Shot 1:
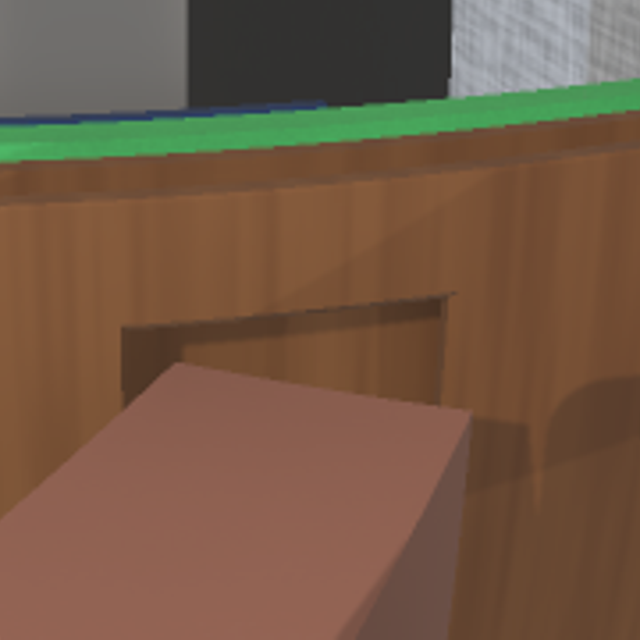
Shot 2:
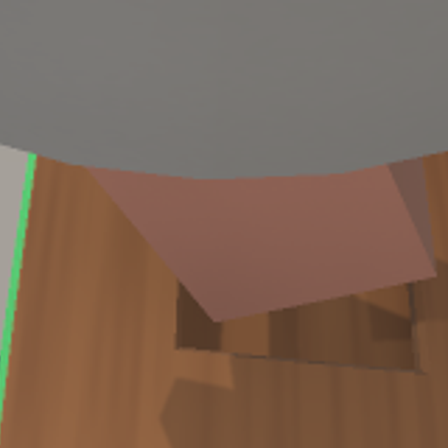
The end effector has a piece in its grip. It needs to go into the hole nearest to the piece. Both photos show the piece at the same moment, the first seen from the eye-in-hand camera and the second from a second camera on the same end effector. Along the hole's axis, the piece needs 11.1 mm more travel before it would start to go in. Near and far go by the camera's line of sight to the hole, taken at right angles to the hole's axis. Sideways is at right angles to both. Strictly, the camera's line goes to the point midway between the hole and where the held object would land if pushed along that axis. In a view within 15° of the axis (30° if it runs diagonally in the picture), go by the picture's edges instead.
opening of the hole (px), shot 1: (291, 457)
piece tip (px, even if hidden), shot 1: (314, 512)
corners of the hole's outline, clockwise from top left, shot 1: (130, 334), (452, 300), (430, 555), (135, 595)
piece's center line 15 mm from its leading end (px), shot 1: (261, 589)
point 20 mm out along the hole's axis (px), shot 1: (342, 558)
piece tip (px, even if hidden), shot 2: (320, 209)
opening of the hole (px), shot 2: (302, 251)
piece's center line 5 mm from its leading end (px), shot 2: (308, 189)
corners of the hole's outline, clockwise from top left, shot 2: (189, 144), (403, 173), (423, 367), (182, 344)
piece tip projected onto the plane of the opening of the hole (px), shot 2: (300, 252)
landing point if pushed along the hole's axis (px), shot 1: (288, 458)
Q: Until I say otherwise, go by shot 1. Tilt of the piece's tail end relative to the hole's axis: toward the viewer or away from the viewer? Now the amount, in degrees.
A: 16.6° toward
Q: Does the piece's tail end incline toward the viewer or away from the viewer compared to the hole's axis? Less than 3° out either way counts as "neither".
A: toward
